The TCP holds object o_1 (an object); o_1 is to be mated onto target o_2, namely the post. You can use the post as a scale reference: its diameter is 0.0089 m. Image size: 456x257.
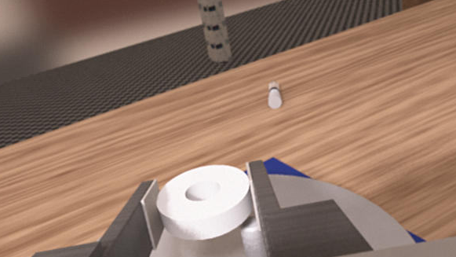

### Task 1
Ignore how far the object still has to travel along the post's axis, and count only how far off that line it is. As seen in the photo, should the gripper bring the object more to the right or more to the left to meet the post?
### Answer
It should bring it more to the right.
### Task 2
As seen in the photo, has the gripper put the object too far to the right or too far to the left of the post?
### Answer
It has put it too far to the left.
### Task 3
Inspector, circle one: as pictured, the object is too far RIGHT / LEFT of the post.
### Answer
Left
